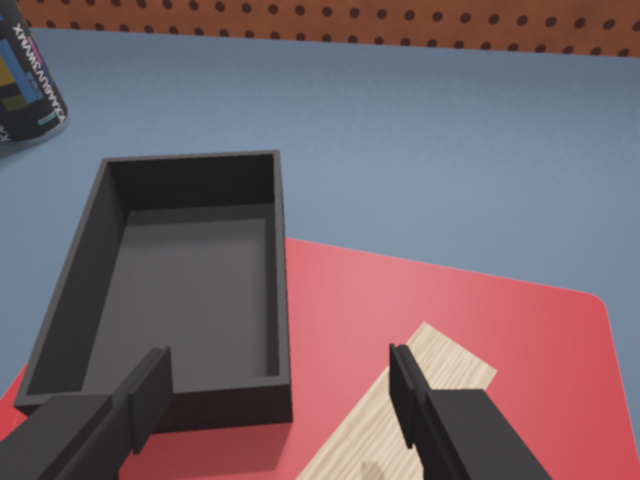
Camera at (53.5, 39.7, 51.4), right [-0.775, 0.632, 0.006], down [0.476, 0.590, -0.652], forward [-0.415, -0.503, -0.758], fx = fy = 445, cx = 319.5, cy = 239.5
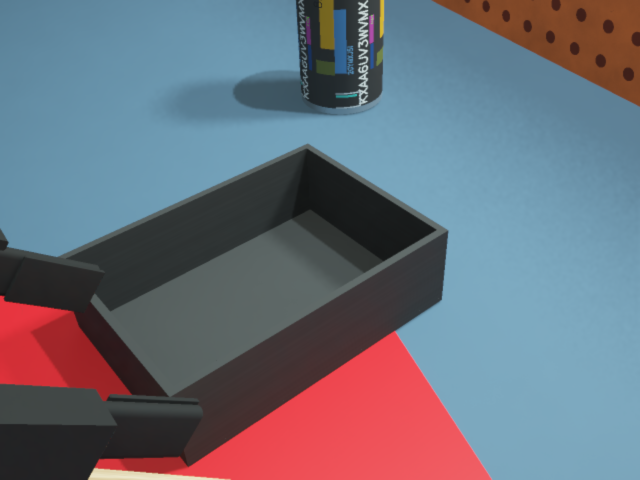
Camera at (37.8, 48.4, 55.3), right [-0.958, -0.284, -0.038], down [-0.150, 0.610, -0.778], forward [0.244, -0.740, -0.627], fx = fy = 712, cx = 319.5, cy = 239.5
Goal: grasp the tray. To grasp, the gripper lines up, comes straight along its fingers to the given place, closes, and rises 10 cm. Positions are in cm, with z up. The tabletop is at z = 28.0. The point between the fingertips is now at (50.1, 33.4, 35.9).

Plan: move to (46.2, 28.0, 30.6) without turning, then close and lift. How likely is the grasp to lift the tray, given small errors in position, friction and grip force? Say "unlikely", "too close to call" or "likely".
likely

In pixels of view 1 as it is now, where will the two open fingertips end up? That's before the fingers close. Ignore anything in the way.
(214, 298) and (356, 296)

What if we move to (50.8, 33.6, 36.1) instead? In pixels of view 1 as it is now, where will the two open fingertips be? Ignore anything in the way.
(156, 382) and (379, 379)

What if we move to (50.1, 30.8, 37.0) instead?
(133, 308) and (343, 305)

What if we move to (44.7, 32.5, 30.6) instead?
(284, 339) and (436, 337)

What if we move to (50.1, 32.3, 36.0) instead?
(157, 348) and (368, 345)

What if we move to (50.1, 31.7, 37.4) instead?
(139, 317) and (358, 314)

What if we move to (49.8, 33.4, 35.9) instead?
(179, 366) and (394, 363)

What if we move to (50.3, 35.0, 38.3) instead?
(170, 378) and (429, 374)
